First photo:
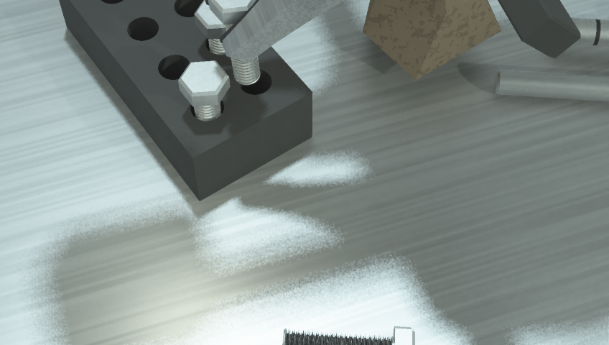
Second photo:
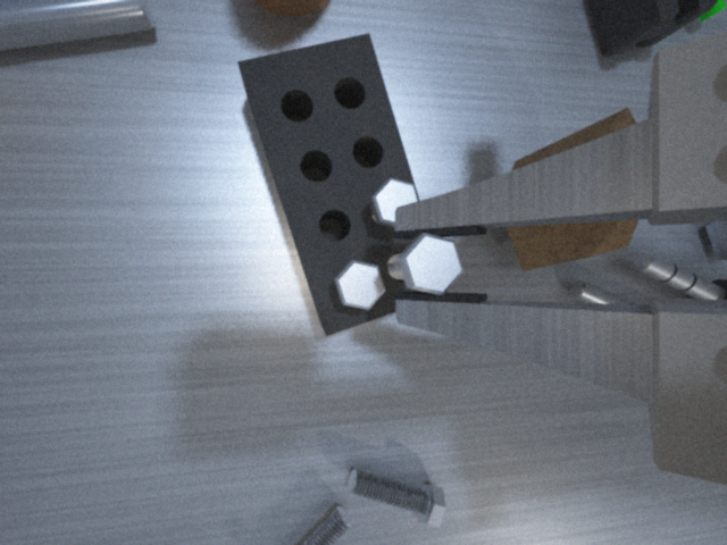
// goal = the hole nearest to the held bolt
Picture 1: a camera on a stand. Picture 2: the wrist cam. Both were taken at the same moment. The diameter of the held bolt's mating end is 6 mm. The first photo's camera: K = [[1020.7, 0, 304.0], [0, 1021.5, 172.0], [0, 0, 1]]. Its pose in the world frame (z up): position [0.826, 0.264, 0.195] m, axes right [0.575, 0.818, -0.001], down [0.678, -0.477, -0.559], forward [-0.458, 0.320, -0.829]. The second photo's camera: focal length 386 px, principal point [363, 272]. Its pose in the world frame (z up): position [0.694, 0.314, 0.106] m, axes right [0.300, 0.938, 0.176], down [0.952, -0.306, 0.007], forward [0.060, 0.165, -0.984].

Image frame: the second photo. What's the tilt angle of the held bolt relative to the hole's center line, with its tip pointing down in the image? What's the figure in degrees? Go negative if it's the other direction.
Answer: +1
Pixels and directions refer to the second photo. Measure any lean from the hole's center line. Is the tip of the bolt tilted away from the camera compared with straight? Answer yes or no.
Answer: yes
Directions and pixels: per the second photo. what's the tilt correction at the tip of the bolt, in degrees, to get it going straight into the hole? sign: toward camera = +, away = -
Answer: +3°
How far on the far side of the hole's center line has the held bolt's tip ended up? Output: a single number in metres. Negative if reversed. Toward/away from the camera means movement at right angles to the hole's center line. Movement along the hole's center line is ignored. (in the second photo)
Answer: -0.002
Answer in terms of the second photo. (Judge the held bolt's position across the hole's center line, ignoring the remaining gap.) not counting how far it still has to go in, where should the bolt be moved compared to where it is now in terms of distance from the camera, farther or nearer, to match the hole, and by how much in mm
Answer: farther, 2 mm
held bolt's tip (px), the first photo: [247, 75]
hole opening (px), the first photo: [255, 81]
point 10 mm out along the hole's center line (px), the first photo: [253, 52]
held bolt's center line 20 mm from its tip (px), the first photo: [237, 13]
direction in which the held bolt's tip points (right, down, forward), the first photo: [0.06, 0.55, 0.83]
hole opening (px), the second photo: [403, 266]
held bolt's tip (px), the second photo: [399, 266]
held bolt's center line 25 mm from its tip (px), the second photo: [431, 264]
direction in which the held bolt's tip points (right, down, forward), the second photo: [-0.12, 0.00, 0.99]
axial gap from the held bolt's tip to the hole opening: 0.003 m
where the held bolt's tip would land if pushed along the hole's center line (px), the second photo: [396, 266]
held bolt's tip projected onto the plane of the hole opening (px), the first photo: [247, 83]
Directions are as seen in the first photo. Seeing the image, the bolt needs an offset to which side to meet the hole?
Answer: The right
